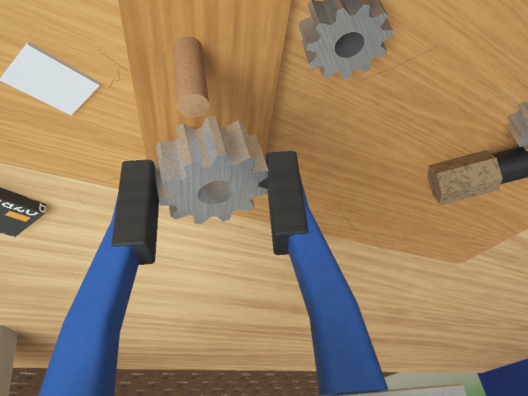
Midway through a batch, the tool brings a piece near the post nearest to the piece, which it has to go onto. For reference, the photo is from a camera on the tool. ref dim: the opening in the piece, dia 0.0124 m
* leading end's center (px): (207, 155)
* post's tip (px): (193, 105)
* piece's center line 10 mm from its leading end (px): (213, 178)
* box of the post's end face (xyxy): [177, 93, 209, 117]
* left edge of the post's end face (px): (177, 107)
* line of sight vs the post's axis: 44°
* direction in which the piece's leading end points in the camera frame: [-0.25, -0.80, 0.55]

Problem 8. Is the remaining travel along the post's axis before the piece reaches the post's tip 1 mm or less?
no
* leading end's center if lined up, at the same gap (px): (197, 156)
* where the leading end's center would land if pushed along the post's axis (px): (202, 105)
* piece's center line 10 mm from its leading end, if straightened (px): (210, 178)

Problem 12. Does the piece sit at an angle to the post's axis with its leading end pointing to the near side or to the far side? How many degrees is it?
far side, 1°

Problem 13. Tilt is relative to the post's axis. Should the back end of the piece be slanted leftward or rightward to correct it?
It should be slanted leftward.

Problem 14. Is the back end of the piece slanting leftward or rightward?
It slants rightward.
